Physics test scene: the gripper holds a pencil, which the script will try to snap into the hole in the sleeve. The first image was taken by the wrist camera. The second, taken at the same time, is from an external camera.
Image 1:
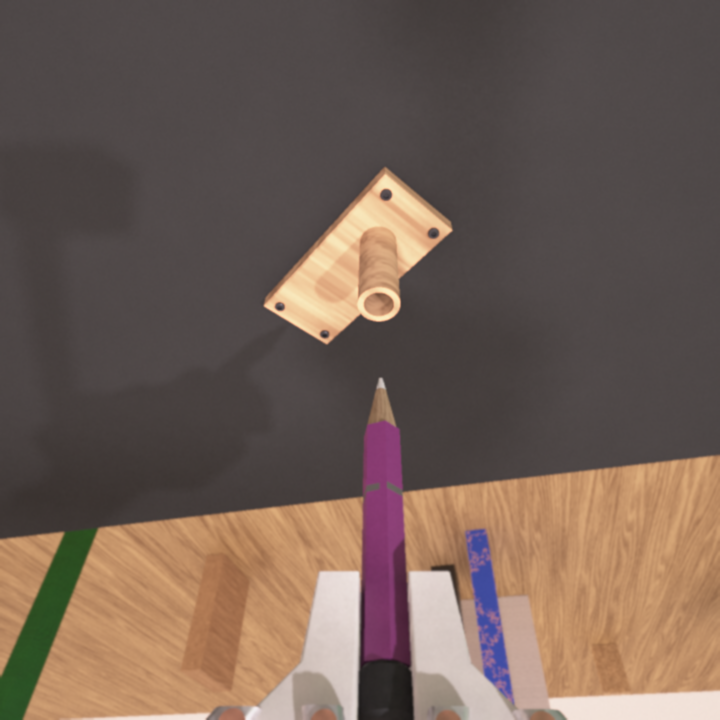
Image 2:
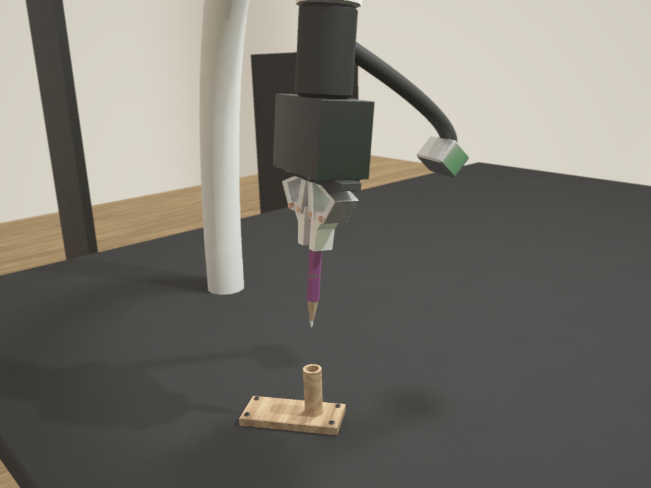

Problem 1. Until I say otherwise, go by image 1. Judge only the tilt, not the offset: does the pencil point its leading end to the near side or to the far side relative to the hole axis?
far side
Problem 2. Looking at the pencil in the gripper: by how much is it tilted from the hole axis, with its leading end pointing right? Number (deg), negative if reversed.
-0.1
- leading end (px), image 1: [380, 379]
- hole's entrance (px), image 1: [378, 304]
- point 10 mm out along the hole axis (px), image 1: [379, 322]
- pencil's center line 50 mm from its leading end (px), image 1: [382, 514]
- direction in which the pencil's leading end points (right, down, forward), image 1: [0.02, -0.63, 0.78]
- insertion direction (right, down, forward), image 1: [0.02, -0.70, 0.71]
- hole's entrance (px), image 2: [312, 368]
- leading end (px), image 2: [311, 327]
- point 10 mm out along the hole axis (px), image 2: [311, 357]
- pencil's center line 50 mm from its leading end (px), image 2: [314, 268]
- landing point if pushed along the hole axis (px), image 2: [313, 368]
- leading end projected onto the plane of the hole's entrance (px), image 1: [379, 303]
